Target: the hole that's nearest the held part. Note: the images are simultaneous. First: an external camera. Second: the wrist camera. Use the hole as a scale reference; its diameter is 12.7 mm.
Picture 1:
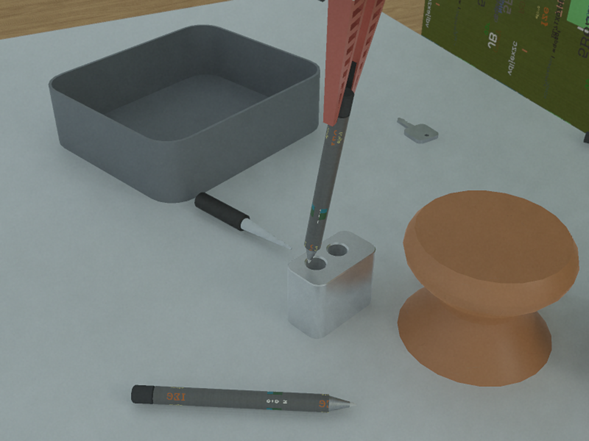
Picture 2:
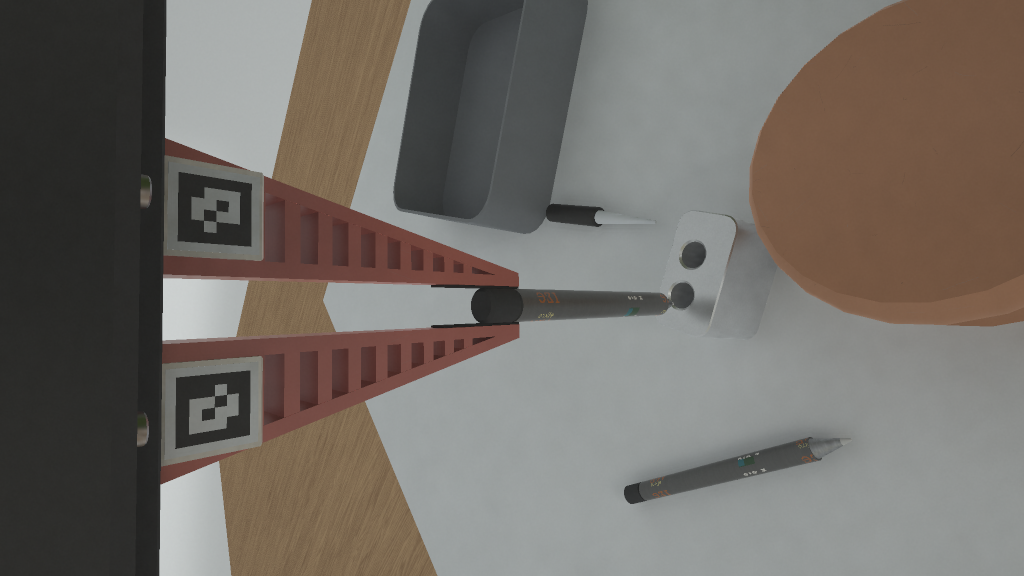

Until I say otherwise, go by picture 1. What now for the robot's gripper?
Tilt the held part's back end 7° to the left and 8° away from the viewer, pivoting on its leading end. Move the held part 4.4 mm to the right and 2.4 mm away from the viewer. Then push it straight in.
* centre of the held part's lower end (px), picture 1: [308, 262]
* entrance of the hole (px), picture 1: [315, 262]
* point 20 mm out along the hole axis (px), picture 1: [316, 237]
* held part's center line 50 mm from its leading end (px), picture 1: [320, 204]
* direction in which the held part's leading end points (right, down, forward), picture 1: [-0.13, 0.71, 0.69]
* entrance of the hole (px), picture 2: [680, 295]
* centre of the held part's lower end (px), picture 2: [673, 303]
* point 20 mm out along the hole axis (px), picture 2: [655, 291]
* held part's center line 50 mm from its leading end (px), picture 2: [620, 304]
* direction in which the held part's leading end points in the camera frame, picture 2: [0.67, 0.02, 0.74]
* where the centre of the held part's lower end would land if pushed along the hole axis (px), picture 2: [675, 303]
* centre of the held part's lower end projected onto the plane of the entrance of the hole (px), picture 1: [308, 265]
